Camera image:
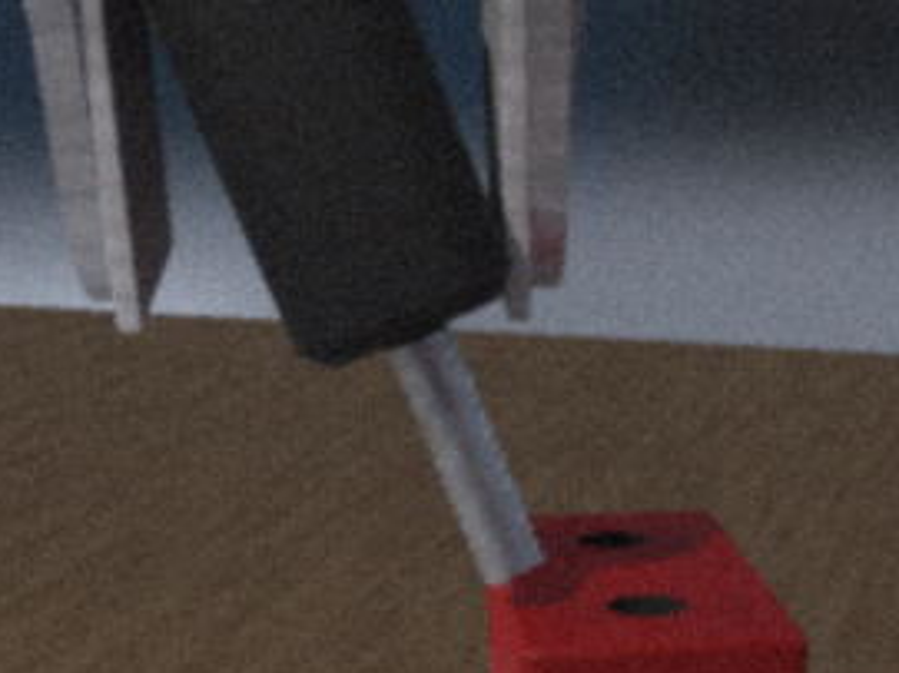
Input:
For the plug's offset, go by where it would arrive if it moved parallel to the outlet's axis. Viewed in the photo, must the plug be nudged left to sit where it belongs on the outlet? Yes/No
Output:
No

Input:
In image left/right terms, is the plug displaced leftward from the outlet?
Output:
Yes

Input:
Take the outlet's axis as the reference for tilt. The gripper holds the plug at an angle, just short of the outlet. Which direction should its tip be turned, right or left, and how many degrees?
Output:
Left, 21 degrees

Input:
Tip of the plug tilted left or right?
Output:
Right

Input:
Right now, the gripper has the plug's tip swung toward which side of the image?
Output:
Right

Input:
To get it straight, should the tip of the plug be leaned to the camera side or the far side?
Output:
Lean it 3° to the far side.
